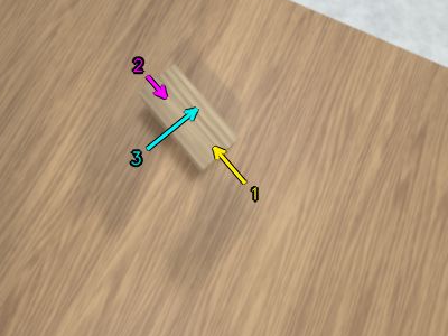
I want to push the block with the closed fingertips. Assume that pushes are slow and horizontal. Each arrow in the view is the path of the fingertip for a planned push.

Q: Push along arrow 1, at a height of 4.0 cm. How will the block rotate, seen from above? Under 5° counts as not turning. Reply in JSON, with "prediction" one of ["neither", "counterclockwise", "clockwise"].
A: {"prediction": "neither"}
